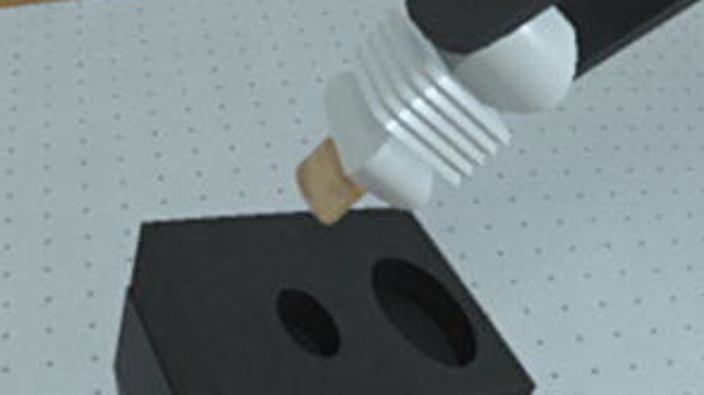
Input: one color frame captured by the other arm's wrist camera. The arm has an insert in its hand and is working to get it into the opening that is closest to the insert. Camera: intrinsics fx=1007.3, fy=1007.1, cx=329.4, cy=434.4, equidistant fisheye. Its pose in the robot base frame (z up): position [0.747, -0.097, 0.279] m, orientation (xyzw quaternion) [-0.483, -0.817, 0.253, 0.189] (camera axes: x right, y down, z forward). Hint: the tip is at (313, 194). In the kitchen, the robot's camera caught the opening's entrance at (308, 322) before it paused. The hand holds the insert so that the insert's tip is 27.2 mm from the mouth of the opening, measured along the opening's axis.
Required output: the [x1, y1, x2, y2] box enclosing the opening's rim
[275, 288, 341, 357]
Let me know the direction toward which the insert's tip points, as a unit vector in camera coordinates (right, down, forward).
[-0.70, 0.56, 0.44]
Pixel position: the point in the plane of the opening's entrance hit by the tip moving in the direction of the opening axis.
(278, 304)
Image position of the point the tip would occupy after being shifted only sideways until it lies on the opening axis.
(346, 213)
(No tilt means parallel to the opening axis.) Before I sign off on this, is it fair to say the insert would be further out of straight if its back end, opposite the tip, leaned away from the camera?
Yes
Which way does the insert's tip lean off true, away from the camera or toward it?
Toward
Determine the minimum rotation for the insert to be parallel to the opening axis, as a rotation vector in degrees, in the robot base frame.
[23, 20, 1]
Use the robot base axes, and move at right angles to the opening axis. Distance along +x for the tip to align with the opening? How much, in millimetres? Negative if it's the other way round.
0.5
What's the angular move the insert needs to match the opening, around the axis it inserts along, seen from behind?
14 degrees counterclockwise
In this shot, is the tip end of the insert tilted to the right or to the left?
It's tilted to the left.
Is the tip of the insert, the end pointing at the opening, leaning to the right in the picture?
No
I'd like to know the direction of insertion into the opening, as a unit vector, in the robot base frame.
[0.17, -0.14, -0.98]
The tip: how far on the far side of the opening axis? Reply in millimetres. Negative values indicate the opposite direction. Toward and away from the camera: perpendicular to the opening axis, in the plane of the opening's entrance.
2.4
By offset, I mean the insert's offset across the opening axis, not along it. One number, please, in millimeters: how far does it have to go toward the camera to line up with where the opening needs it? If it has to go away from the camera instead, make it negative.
+2.4 mm
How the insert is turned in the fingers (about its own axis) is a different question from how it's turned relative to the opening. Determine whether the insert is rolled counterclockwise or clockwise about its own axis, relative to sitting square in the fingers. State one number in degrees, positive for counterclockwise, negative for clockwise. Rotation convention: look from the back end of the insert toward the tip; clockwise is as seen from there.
-30
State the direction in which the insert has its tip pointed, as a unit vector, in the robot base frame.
[0.47, -0.50, -0.73]
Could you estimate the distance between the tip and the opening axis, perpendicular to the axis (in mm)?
7.1
